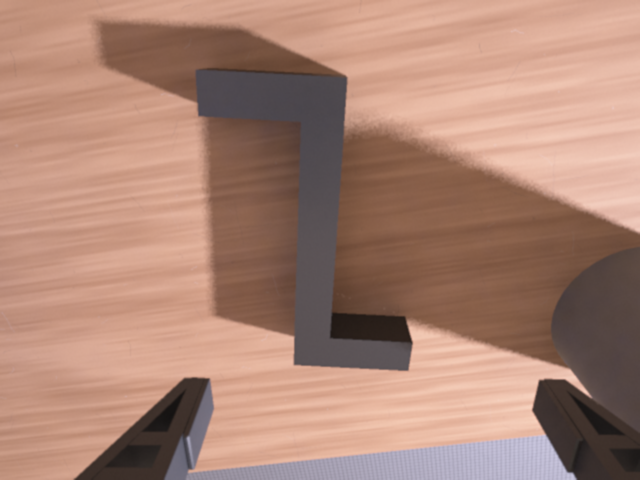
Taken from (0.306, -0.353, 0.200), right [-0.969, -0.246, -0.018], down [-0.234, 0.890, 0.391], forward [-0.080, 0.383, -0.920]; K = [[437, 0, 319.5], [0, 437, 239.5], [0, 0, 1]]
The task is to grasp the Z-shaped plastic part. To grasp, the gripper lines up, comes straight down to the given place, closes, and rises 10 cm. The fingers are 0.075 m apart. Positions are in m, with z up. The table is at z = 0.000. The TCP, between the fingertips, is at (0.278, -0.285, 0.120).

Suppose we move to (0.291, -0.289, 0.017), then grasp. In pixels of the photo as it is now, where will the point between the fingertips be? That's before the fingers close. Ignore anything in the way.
(325, 215)

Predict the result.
It's held firmly, and lifts cleanly.
